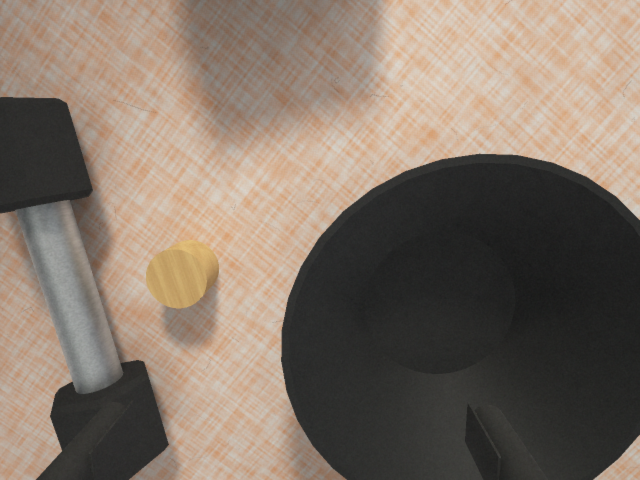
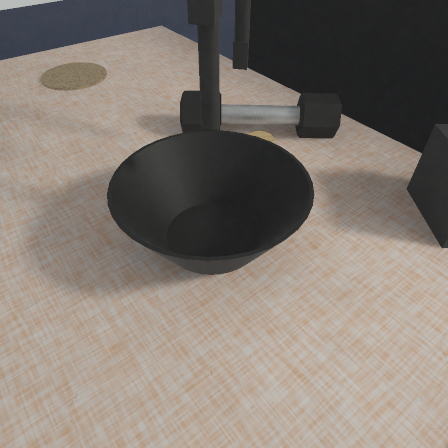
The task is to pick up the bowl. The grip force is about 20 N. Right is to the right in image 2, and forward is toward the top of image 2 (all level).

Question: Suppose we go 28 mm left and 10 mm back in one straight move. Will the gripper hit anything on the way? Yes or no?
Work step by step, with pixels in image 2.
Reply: Path of the gripper's tip: (227, 93) to (195, 98)
Height above the table: 108 mm to 108 mm
Nothing is in the way.
Answer: No
